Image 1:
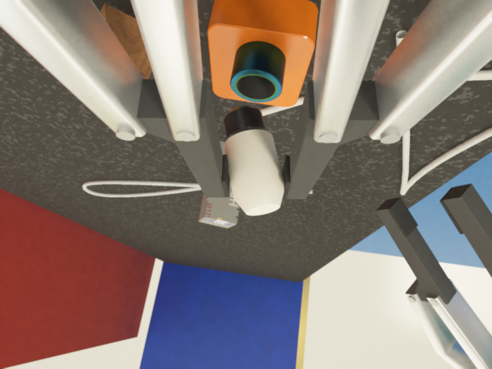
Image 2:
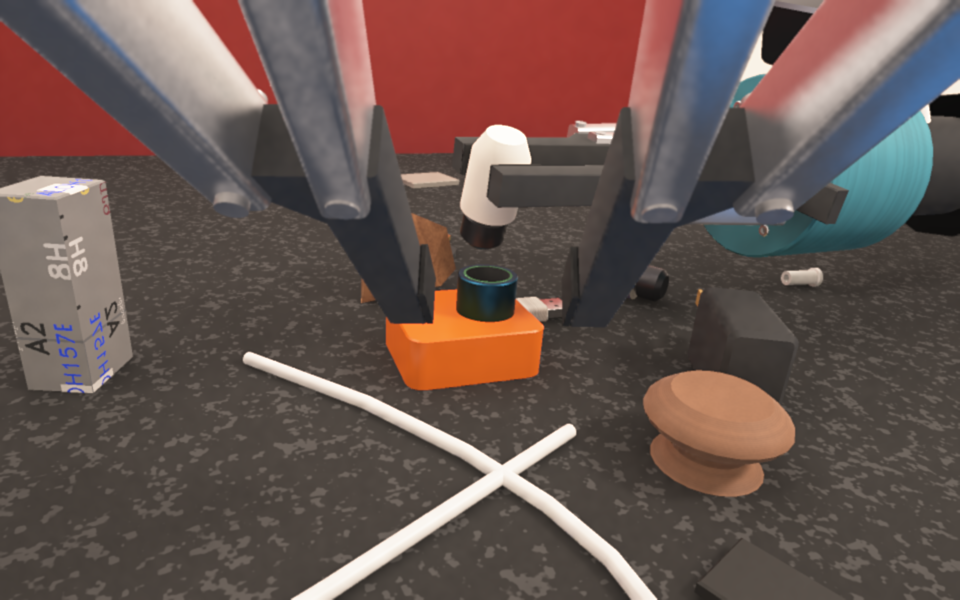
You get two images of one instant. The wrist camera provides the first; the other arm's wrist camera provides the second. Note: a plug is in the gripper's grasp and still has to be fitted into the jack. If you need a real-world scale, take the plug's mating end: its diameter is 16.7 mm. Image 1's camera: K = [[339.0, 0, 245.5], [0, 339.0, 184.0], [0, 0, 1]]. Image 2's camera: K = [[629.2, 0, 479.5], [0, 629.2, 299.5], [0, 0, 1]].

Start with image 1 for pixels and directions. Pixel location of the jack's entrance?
[255, 87]
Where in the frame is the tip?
[242, 113]
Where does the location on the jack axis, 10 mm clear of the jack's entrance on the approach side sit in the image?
[252, 107]
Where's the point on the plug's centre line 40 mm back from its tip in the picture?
[261, 201]
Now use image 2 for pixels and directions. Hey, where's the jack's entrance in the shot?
[488, 274]
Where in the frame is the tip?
[480, 240]
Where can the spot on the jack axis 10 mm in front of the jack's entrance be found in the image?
[489, 249]
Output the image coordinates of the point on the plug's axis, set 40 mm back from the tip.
[504, 144]
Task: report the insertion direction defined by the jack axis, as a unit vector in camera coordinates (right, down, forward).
[-0.07, 0.92, 0.38]
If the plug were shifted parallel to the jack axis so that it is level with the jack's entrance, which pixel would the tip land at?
[478, 270]
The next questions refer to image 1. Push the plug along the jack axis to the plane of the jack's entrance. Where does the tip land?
[246, 89]
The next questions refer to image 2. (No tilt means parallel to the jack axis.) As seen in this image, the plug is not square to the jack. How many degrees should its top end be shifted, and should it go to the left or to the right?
8.2 degrees, to the left
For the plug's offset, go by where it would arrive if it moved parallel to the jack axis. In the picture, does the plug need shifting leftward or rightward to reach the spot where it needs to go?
It needs shifting rightward.
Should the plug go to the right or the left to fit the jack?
It should go to the right.
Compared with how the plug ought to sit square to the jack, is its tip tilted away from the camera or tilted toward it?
Away from the camera
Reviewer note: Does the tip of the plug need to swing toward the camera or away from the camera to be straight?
The tip needs to swing 17.5° toward the camera.
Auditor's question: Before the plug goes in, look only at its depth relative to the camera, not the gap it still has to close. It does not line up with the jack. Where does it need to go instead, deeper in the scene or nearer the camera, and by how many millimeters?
Nearer the camera, 2.9 mm
